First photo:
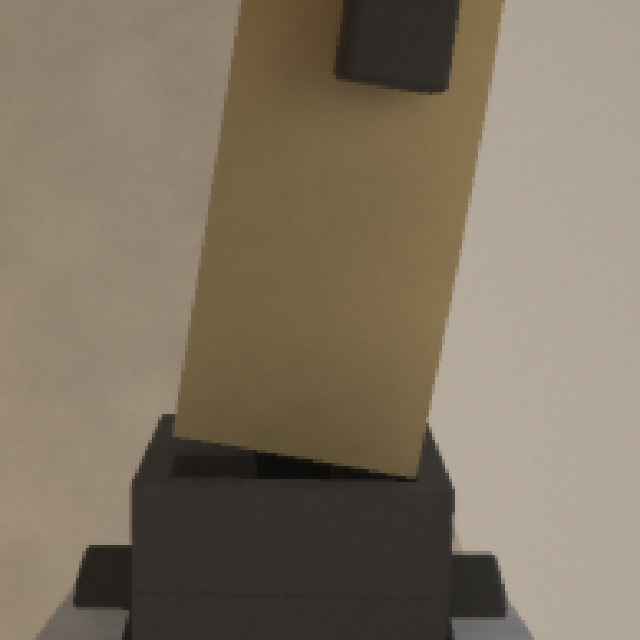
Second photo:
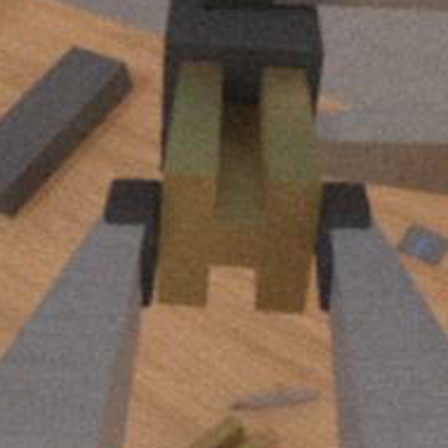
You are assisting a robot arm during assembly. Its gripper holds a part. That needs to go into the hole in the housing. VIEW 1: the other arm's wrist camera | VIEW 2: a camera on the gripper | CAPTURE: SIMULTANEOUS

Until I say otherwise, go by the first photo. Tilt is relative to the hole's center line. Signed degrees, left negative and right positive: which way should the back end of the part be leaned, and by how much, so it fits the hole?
-9°
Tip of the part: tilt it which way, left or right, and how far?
9° to the right
